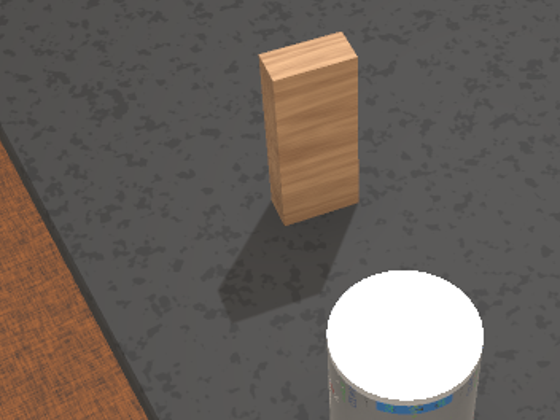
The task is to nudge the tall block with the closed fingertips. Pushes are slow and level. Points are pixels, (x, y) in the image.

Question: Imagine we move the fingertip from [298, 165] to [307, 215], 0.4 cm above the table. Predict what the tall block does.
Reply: It slides, and turns counterclockwise by about 50° (seen from above).
